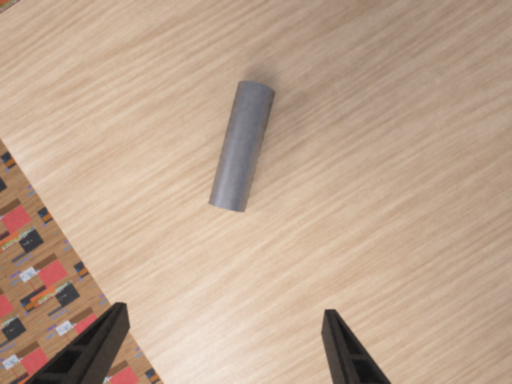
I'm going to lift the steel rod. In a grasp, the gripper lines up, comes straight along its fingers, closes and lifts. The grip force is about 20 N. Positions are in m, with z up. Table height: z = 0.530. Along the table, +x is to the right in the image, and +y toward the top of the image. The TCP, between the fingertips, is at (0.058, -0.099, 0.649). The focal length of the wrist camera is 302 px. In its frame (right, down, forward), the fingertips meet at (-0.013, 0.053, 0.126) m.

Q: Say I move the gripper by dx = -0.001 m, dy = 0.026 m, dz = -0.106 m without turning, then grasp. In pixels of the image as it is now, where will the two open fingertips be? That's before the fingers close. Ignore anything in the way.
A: (184, 220) and (289, 224)

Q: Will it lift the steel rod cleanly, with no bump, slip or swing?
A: No
